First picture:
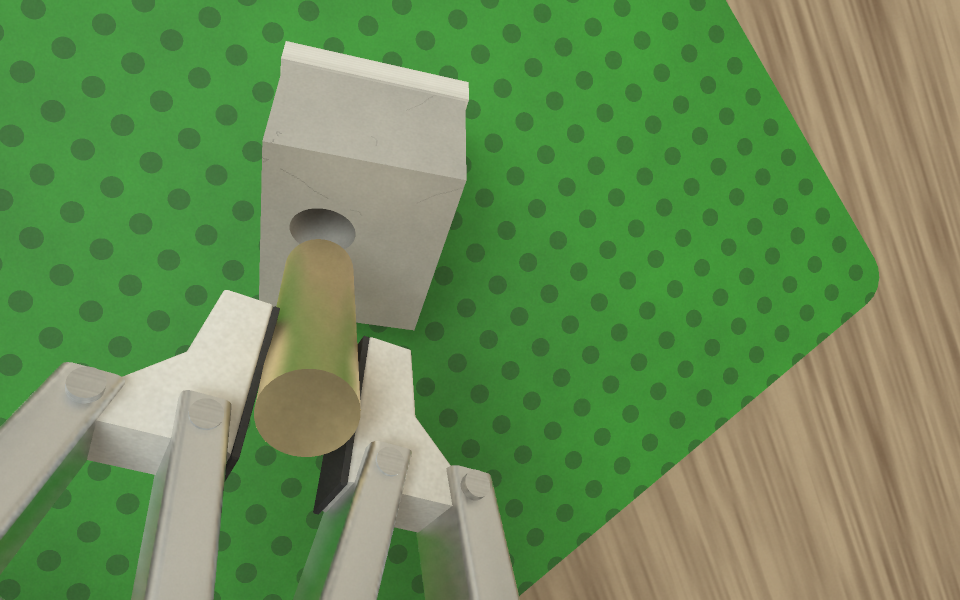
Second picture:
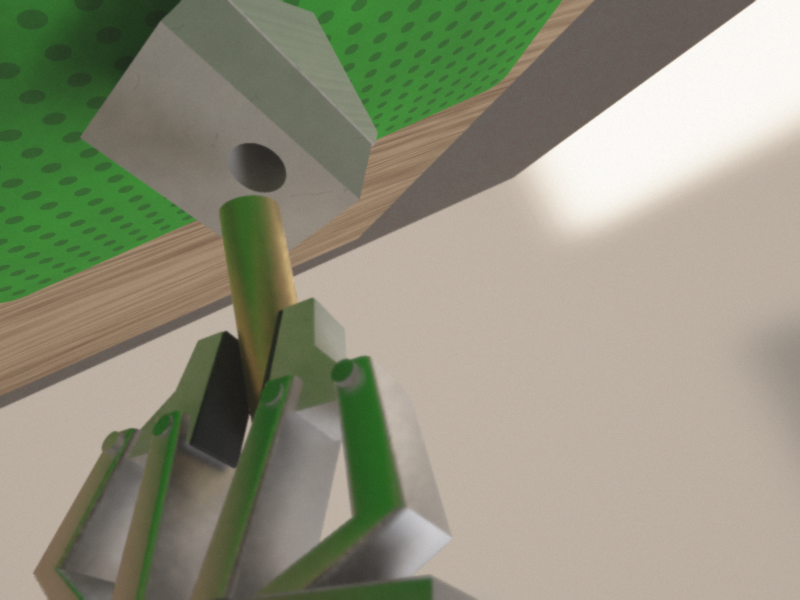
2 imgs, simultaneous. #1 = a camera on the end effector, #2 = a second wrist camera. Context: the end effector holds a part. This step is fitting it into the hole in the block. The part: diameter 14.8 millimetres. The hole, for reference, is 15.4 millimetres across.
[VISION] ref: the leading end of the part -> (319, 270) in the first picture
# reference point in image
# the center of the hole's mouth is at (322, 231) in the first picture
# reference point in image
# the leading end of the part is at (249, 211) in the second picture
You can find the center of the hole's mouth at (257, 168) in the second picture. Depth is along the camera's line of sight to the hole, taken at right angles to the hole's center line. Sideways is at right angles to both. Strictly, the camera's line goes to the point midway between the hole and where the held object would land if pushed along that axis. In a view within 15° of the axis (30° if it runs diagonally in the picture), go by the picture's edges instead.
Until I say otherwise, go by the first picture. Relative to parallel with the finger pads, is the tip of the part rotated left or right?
right
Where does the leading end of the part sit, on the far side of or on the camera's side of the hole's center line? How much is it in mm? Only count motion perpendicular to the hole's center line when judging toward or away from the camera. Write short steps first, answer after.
The first picture: tip at (319, 270), hole at (322, 231)
The second picture: tip at (249, 211), hole at (257, 168)
Let g be the gap along the axis, d the offset away from the first picture's camera, and s the offset to the right in the first picture
s ≈ 0.7 mm
In the first picture it looks 8.7 mm out along the axis: 0.74 g + 0.67 d = 8.7
In the second picture it looks 2.5 mm across the axis (right is positive): -0.95 d - 0.31 s = 2.5
Solving: g = 14.3 mm, d = -2.9 mm
Answer: camera's side, 2.9 mm
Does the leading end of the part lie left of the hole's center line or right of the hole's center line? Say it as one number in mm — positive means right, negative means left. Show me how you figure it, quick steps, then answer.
Tip at (319, 270), hole at (322, 231)
Gap along the axis ≈ 14.3 mm
Pushed straight in, it lands at (327, 223)
Its miss has a component of 3.1 px right
Scale that way ≈ 4.36 px/mm
Offset = 3.1 / 4.36 = 0.7 mm
Answer: 0.7
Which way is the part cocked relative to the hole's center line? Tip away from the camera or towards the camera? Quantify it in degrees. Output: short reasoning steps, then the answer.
If it were straight, the part would be seen about 51° from end-on
It's seen about 21° from end-on
Its tail end leans 51 - 21 = 30° towards the camera, so its tip points away from the camera
Answer: away, 30°
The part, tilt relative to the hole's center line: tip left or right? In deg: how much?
left, 2°
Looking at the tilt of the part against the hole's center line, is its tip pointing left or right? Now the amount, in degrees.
left, 2°
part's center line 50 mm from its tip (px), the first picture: (310, 387)
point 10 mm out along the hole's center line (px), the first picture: (317, 263)
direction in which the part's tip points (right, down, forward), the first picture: [-0.19, -0.39, 0.90]
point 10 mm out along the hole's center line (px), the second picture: (246, 191)
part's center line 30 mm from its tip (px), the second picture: (269, 324)
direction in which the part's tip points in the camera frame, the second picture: [-0.24, -0.93, 0.29]
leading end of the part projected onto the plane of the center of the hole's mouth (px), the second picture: (264, 177)
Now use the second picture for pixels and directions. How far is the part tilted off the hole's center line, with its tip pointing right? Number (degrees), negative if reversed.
-28
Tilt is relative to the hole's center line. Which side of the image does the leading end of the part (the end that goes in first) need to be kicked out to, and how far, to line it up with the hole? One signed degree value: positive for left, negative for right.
-28°
